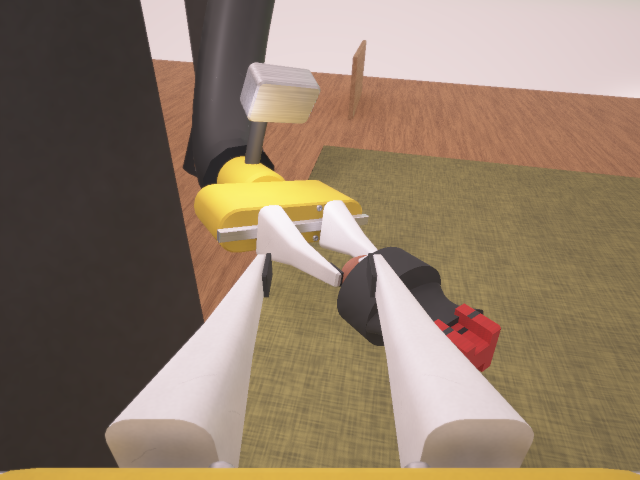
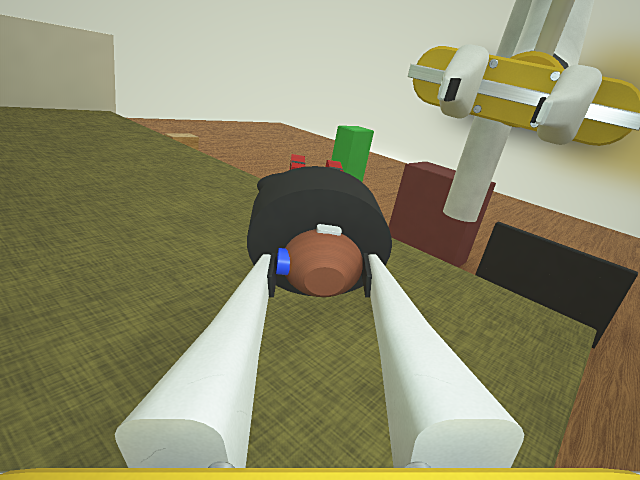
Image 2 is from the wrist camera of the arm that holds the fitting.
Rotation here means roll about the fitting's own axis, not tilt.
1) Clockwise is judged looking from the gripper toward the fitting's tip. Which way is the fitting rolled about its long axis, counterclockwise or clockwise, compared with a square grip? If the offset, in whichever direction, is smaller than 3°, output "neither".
clockwise
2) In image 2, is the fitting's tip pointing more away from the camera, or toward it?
away
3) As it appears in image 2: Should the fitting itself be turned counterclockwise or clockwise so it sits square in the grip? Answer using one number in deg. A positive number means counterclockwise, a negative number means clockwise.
+11
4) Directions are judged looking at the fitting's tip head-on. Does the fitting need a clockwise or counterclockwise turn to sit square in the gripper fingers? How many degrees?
clockwise, 11°
